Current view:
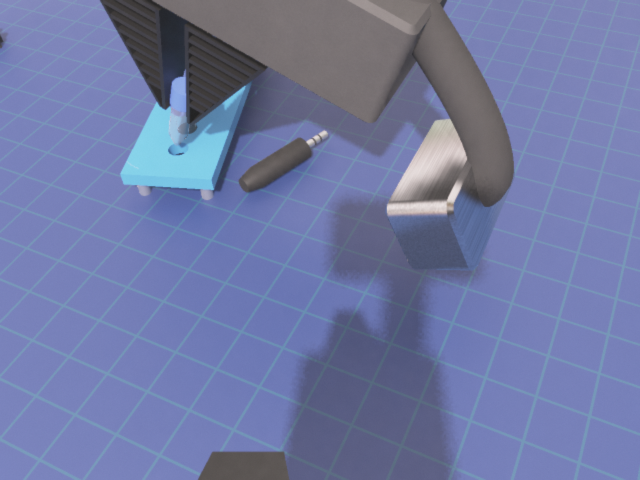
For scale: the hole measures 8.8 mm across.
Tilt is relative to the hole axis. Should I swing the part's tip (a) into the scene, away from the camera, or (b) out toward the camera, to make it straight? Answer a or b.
b
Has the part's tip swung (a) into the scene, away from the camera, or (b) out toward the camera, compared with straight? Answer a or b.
a
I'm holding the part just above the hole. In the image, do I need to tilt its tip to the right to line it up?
Yes
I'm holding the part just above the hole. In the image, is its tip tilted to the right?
No
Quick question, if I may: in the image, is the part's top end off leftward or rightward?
It is off 14.4° rightward.
